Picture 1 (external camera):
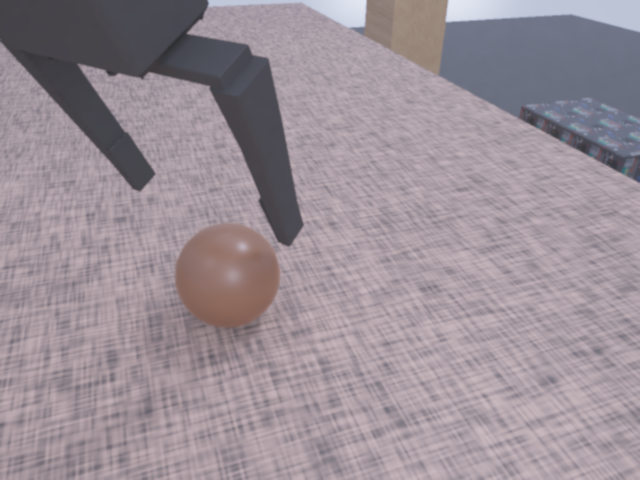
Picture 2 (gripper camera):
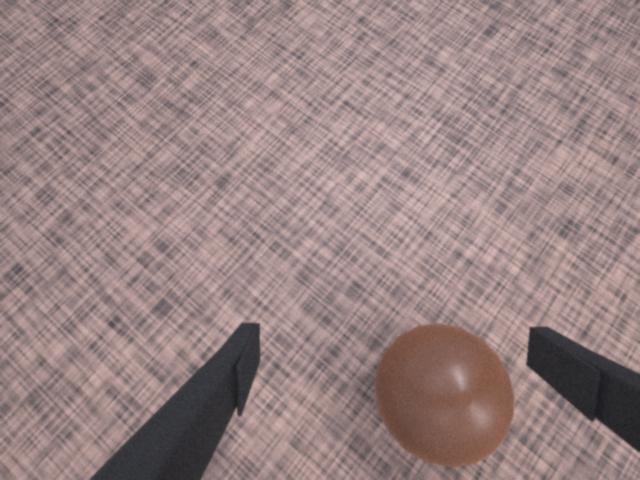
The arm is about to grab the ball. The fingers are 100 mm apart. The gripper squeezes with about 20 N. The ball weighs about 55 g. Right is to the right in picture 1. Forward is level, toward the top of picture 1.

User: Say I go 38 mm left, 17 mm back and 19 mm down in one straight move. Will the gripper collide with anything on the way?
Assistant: Yes
